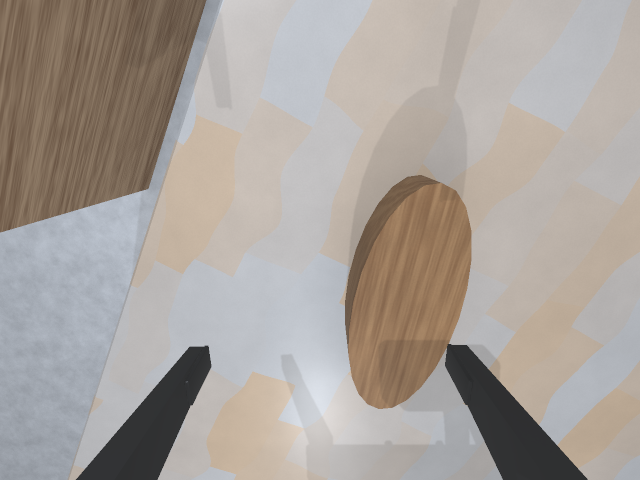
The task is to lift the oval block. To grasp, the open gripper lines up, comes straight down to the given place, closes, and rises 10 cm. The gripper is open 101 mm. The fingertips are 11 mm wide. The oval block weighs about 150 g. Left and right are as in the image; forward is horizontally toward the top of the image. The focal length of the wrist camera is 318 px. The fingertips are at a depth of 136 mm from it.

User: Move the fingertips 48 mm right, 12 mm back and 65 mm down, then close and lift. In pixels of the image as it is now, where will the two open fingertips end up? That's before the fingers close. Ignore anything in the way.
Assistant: [323, 305] and [483, 304]

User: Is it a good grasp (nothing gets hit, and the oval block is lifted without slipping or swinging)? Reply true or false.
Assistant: true
